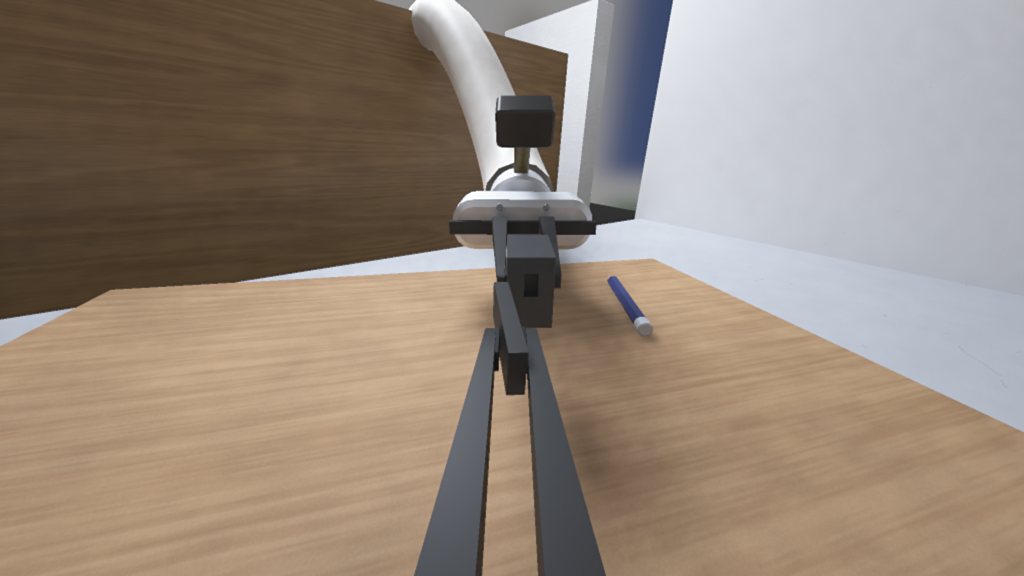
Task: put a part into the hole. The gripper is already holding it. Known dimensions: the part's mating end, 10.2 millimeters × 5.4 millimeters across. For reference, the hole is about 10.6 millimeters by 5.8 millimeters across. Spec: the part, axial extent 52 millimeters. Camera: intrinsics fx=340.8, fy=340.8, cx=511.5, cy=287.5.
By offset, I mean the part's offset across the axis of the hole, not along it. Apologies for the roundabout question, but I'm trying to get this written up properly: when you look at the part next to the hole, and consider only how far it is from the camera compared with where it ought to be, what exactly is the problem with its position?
It's too close to the camera
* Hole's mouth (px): (531, 286)
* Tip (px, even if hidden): (498, 291)

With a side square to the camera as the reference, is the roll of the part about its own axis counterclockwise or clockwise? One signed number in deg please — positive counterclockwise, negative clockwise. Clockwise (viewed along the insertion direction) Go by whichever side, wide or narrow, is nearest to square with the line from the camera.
-13

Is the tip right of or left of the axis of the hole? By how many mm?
Left, 14 mm

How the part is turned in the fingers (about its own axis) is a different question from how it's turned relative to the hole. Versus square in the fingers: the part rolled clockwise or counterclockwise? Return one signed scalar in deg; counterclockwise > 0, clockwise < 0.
-3
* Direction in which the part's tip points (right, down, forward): [-0.13, -0.43, 0.89]
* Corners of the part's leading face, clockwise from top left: (494, 283), (503, 283), (503, 299), (493, 299)
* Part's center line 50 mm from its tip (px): (516, 371)

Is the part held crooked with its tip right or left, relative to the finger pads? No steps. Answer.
Left
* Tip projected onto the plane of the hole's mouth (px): (499, 284)

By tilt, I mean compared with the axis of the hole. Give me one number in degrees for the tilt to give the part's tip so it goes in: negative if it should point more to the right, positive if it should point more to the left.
-8°

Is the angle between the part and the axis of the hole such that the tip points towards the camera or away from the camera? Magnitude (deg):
Towards, 2°
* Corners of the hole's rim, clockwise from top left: (524, 274), (538, 275), (537, 297), (524, 297)
